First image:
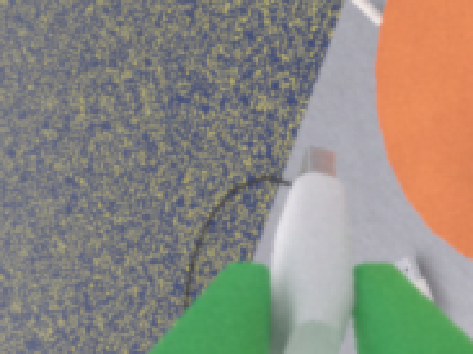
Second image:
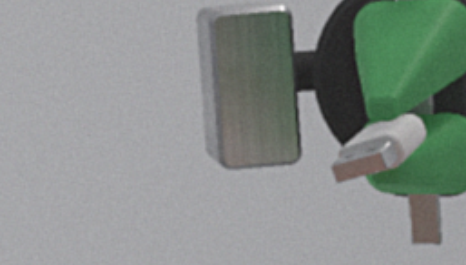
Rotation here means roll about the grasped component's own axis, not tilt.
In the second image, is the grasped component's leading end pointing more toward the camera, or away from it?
Toward
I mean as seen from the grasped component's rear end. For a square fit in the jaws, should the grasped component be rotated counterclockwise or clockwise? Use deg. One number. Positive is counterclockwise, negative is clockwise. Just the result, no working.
16.7
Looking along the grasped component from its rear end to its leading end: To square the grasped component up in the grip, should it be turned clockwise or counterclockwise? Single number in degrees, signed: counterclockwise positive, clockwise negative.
16.7
